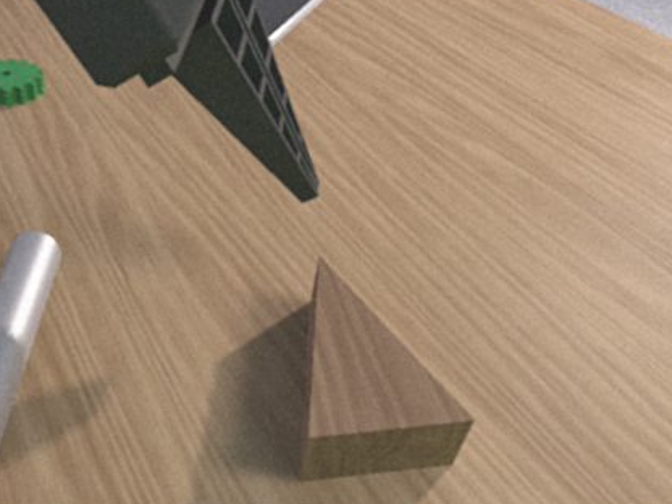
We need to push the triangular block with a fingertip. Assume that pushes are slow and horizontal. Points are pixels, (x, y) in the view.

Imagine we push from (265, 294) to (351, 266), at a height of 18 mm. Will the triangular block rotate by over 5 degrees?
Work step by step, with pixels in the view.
In the view, it goes mostly right.
The center of mass is at (357, 384). Projected to the push's height, it's at (360, 375).
The push's line passes above the center of mass.
Pushing right, above the center of mass, turns it clockwise.
Answer: Yes.
